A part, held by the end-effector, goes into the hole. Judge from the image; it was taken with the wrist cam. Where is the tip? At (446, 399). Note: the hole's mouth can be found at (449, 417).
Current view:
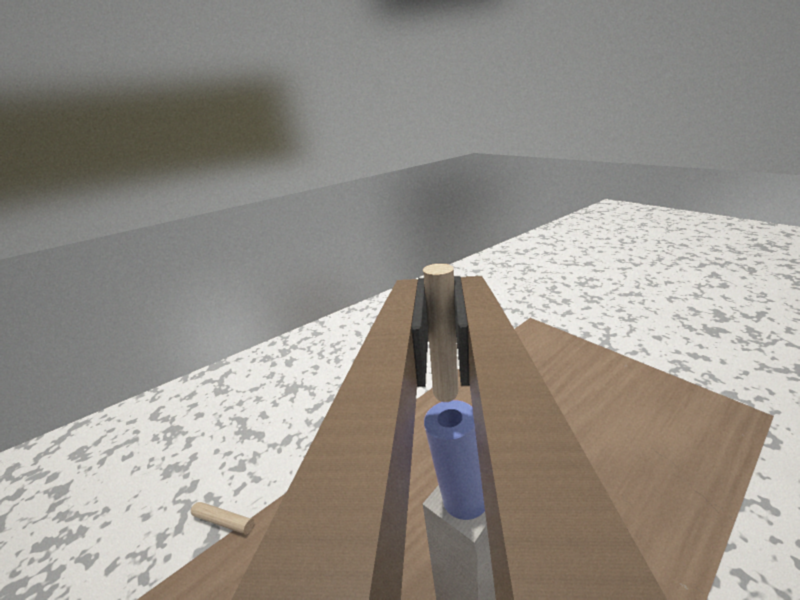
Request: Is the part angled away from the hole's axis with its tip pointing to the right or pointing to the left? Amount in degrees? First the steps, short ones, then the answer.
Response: Tip at (446, 399)
30 mm back along its center line: (441, 321)
If it were straight, that would be at (430, 322)
The difference has a component of 11.1 px to the right
At about 3.28 px/mm, that's 11.1 / 3.28 = 3.4 mm
Its rear end leans asin(3.4 / 30) = 7° that way, so its tip points to the left
So: 7° left
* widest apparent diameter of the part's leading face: 12 px
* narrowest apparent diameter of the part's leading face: 8 px
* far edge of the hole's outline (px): (448, 409)
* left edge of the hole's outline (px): (437, 420)
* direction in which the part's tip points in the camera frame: [0.08, 0.91, 0.41]
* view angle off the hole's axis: 47°
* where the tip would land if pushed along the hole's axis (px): (449, 417)
